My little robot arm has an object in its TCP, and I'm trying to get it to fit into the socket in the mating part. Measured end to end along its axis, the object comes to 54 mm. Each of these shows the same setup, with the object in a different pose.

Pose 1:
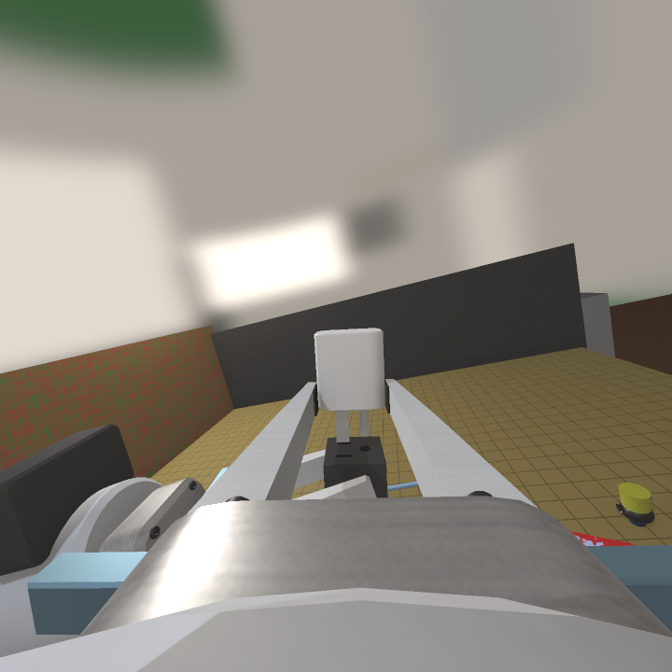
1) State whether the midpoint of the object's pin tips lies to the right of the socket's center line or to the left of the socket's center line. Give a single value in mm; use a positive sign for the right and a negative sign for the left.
0.0
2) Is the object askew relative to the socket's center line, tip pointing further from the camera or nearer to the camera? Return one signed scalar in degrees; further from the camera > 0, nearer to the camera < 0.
0
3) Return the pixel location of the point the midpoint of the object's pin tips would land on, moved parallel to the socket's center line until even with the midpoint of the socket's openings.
(353, 448)
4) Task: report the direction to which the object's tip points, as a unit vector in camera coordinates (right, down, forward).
[0.05, 0.99, 0.10]

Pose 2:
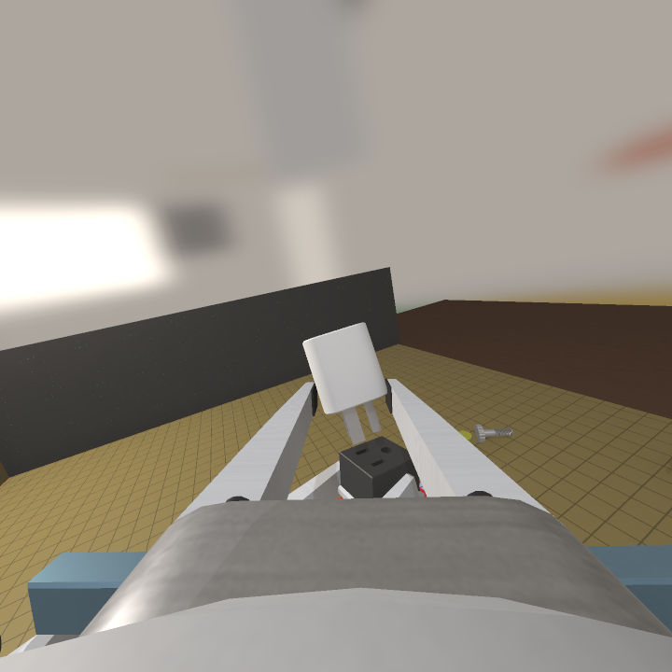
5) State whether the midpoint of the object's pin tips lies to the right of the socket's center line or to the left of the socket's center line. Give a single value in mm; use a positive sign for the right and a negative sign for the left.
-5.2
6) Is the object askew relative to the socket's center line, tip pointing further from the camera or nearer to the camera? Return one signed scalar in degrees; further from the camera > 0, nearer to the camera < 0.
-7
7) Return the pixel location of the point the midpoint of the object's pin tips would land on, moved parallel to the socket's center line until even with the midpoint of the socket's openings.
(367, 455)
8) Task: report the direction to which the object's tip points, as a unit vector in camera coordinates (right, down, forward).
[0.31, 0.95, -0.06]

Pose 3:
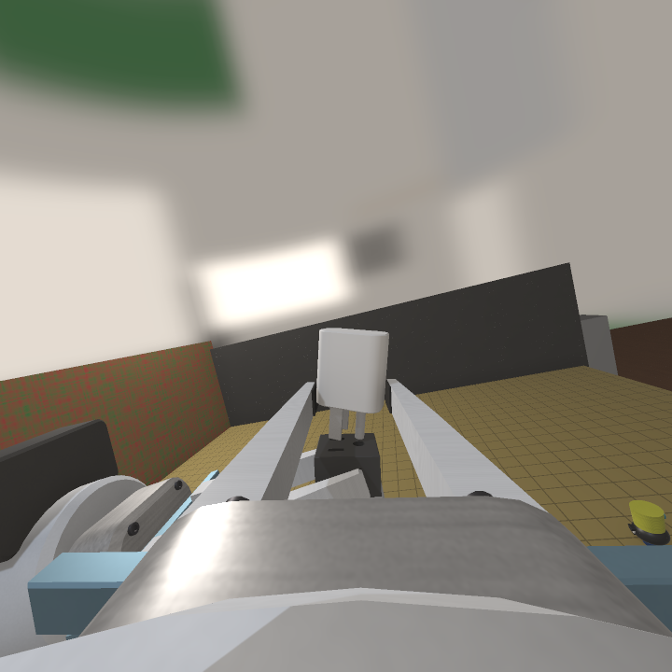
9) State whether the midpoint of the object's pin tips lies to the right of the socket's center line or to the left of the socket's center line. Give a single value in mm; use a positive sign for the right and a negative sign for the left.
0.8
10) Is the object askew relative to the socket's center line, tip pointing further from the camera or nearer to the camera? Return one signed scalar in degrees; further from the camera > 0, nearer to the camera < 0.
4
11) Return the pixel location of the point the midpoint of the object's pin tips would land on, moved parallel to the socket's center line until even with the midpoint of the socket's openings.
(348, 439)
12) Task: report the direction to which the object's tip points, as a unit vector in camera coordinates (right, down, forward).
[-0.05, 0.99, 0.10]

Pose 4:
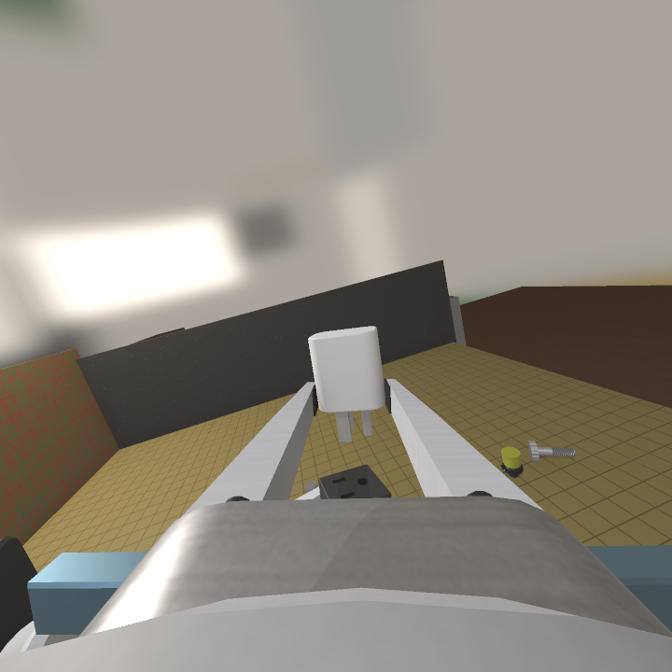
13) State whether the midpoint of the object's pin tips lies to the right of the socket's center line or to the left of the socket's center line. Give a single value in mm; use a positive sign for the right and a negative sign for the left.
4.6
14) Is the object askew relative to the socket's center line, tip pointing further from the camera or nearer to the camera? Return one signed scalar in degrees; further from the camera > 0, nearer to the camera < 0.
1
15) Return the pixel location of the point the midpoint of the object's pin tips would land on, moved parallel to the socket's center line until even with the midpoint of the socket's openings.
(361, 481)
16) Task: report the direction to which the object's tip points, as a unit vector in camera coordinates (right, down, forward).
[0.14, 0.98, 0.13]

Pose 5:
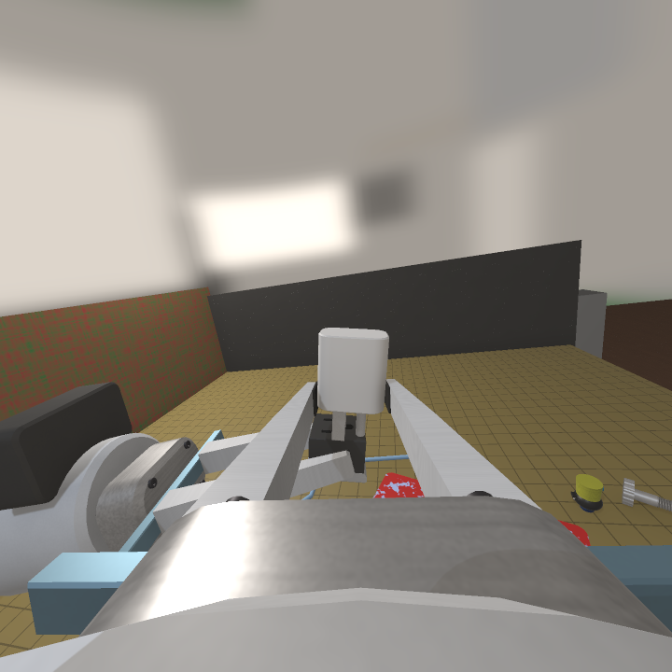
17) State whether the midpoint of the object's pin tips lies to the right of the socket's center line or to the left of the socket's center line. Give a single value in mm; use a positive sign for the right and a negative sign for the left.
5.9
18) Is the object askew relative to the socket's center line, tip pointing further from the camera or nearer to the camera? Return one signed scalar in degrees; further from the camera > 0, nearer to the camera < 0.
0
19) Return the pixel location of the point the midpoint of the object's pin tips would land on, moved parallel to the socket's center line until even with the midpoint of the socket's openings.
(348, 437)
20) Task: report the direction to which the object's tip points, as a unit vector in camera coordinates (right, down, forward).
[-0.04, 0.98, 0.21]

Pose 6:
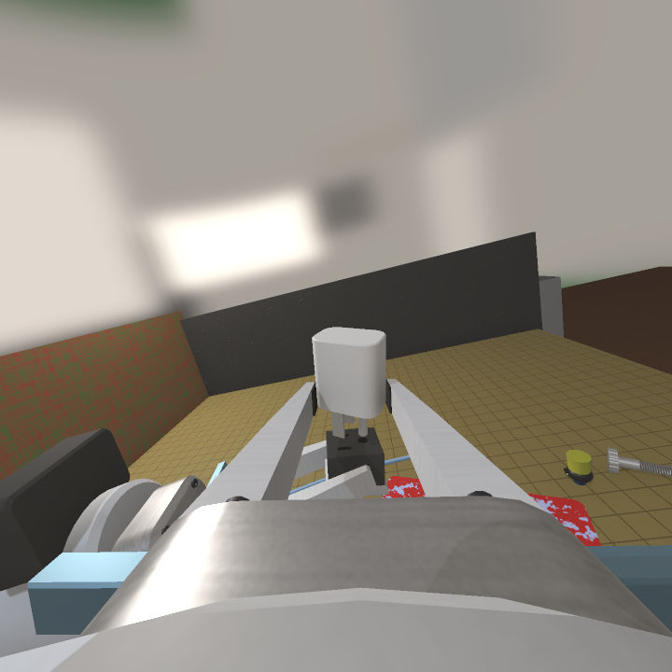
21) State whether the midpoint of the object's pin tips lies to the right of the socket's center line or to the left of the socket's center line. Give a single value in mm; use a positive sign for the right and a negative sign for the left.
0.3
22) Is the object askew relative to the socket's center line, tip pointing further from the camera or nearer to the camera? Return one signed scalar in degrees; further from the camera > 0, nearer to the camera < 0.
8
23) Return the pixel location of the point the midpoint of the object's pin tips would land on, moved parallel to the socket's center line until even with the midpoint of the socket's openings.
(353, 447)
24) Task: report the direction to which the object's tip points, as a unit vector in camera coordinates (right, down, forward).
[0.05, 0.95, 0.31]

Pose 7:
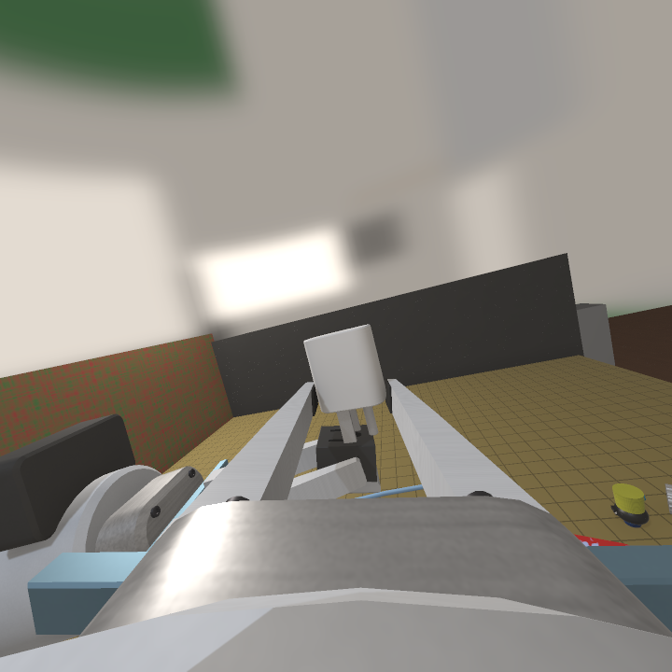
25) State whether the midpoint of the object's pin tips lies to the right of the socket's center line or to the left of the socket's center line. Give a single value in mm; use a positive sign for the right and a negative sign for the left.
9.0
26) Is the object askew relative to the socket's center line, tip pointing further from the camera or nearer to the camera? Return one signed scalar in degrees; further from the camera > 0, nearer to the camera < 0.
0
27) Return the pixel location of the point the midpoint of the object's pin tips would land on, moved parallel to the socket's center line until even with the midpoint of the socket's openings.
(363, 441)
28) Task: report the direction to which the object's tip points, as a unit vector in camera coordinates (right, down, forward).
[0.24, 0.97, 0.04]

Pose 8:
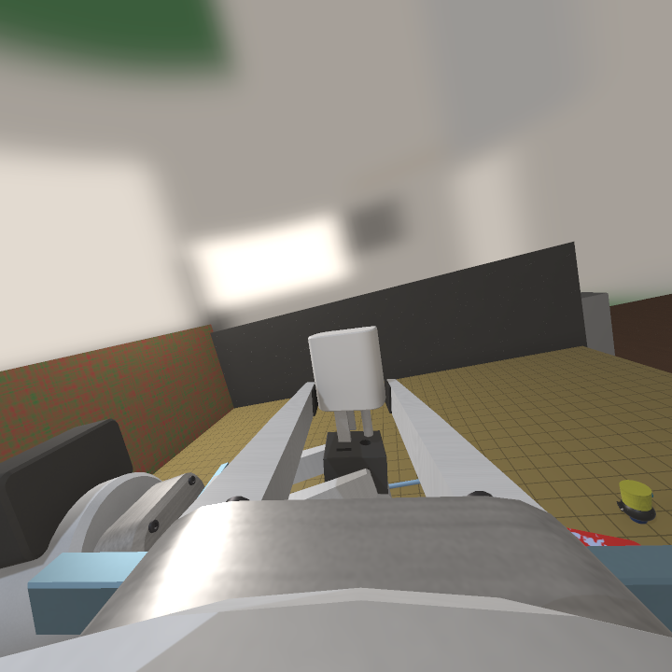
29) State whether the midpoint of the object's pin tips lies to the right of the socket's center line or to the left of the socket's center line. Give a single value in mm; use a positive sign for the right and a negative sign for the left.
2.0
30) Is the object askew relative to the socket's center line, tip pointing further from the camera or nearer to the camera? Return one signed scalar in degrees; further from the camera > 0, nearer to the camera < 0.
0
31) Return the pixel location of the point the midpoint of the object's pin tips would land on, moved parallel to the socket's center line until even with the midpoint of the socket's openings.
(357, 442)
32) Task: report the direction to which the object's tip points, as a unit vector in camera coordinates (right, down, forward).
[0.14, 0.98, 0.10]
